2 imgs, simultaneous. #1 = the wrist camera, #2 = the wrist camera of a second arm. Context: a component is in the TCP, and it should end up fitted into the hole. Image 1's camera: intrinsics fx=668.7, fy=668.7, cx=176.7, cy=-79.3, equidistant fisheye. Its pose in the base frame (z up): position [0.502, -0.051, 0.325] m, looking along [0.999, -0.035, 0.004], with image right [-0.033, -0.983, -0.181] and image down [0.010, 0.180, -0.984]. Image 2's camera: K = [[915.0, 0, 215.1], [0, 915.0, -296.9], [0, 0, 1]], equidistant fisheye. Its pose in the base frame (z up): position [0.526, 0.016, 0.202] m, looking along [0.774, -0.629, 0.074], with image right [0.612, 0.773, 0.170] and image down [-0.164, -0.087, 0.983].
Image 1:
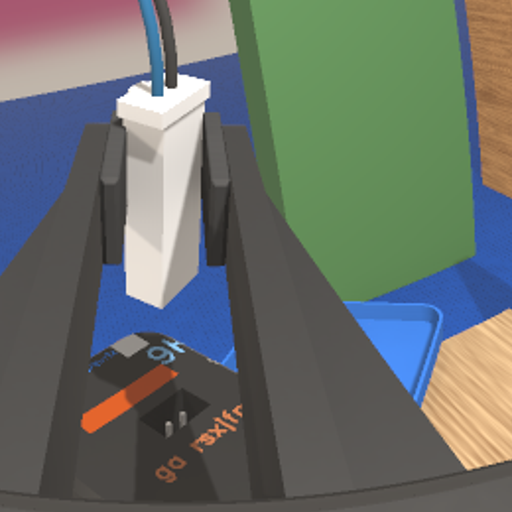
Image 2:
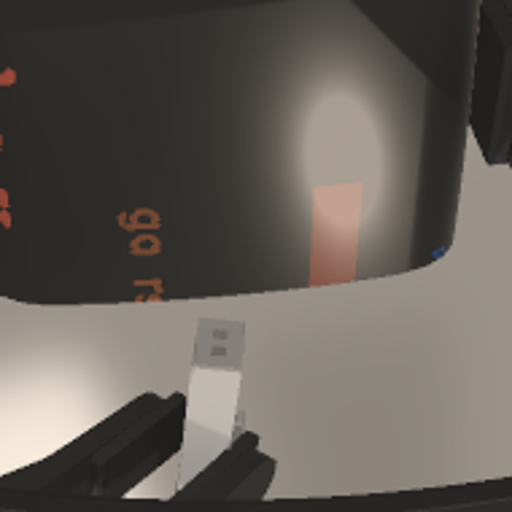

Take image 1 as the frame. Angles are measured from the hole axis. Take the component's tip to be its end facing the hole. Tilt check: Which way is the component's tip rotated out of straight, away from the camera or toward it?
The tip is rotated 3° away from the camera.
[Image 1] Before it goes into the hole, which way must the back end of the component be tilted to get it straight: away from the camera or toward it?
The back end must be tilted 3° away from the camera.
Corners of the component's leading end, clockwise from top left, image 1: (126, 295), (163, 261), (198, 274), (162, 311)
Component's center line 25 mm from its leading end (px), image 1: (164, 121)
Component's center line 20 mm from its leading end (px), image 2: (205, 447)
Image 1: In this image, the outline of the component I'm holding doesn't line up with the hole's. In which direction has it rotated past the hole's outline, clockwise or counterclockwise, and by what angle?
Counterclockwise, 12°.
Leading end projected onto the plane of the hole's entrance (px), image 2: (219, 173)
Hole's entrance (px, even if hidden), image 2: (208, 178)
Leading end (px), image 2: (219, 342)
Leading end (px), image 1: (162, 285)
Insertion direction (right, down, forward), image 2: [0.00, -1.00, -0.07]
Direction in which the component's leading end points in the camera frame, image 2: [0.08, -0.99, -0.06]
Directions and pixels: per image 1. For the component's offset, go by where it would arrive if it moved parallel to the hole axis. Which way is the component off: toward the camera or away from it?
Away from the camera, 1 mm.
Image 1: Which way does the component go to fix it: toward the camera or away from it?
Toward the camera, 1 mm.
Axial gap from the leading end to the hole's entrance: 2.4 cm
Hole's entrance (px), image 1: (174, 412)
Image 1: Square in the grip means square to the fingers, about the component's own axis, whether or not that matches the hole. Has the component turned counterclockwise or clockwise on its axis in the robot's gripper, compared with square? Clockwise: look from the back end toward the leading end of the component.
Clockwise
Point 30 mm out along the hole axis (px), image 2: (210, 379)
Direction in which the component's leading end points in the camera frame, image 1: [-0.02, 0.99, 0.16]
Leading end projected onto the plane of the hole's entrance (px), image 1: (172, 405)
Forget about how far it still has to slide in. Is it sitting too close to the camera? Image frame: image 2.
No
